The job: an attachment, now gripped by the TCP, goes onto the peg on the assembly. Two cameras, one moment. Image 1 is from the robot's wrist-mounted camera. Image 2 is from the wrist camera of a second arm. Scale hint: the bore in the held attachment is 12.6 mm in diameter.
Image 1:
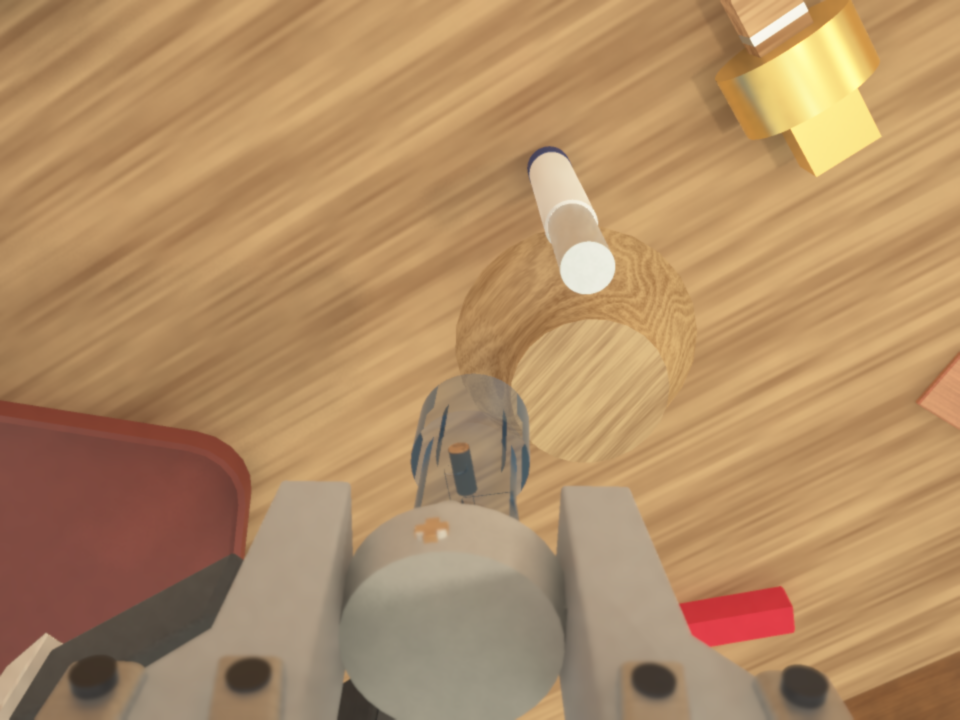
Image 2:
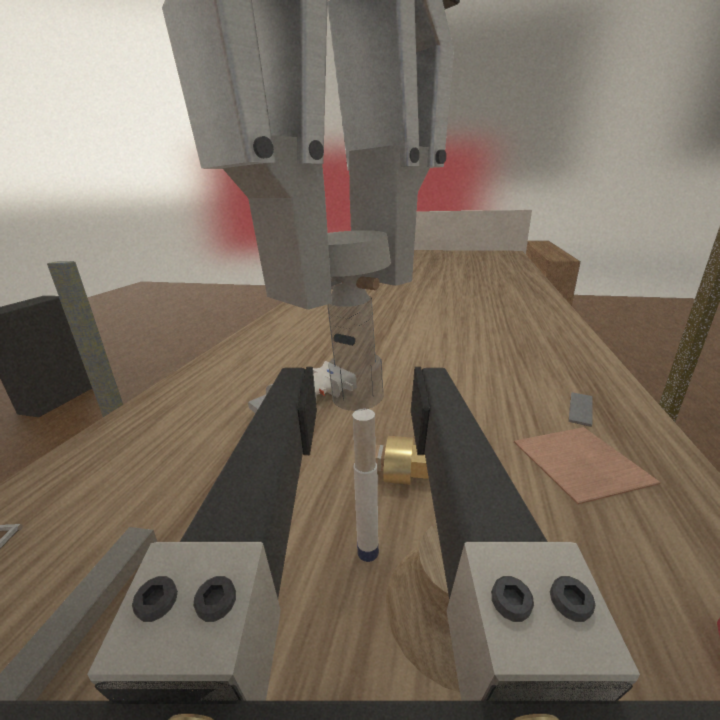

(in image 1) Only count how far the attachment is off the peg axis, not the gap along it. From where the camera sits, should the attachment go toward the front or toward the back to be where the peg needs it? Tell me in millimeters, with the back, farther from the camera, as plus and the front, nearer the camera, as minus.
-16.9 mm
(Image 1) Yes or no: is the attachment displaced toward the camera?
No
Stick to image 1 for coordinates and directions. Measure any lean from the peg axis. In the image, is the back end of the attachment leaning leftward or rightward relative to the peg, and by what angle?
Leftward, 3°
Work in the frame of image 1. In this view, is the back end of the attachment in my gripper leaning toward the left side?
Yes
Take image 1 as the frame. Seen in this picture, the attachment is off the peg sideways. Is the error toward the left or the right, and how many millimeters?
Toward the left, 27.8 mm
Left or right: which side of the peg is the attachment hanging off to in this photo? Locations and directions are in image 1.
left
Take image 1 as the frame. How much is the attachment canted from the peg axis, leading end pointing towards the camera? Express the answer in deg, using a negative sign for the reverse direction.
-1
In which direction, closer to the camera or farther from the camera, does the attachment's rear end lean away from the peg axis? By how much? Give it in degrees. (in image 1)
closer, 1°
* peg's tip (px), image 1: (587, 268)
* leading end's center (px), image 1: (474, 423)
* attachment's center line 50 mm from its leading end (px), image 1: (457, 582)
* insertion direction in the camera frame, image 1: [-0.01, -0.40, 0.92]
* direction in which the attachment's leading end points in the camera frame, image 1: [0.04, -0.39, 0.92]
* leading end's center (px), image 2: (358, 396)
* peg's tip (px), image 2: (363, 414)
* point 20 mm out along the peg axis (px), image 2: (362, 380)
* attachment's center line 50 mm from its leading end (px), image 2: (347, 276)
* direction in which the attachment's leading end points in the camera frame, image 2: [0.07, 0.89, 0.44]
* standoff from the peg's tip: 29.2 mm
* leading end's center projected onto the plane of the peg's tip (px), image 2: (360, 454)
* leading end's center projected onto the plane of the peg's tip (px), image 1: (473, 362)
